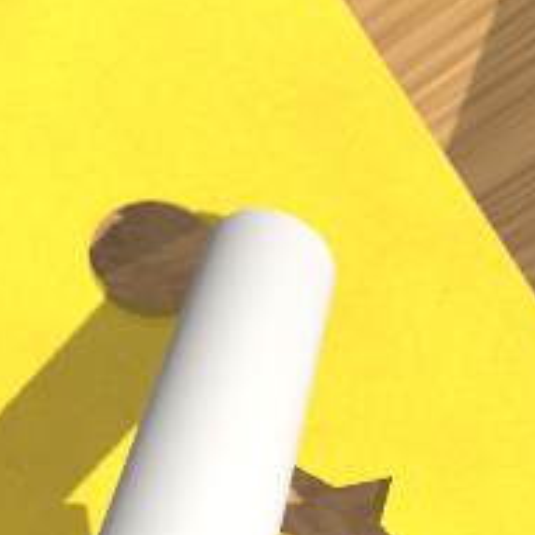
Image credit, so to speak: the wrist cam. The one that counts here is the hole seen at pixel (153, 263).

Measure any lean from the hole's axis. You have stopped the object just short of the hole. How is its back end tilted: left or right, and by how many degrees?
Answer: Left, 18.4°

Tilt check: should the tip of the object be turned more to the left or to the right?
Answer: left

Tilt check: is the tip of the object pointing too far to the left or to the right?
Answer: right

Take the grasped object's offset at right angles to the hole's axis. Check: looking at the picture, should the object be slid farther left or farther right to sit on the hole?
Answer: Farther left

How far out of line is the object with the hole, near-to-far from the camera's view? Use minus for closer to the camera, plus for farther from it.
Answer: -6.1 mm

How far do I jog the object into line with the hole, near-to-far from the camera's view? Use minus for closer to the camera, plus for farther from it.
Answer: +6.1 mm

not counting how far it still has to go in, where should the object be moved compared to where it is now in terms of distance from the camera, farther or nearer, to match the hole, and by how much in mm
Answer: farther, 6.1 mm

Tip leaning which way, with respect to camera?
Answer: Toward the camera.

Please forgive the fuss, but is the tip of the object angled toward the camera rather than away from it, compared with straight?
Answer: Yes
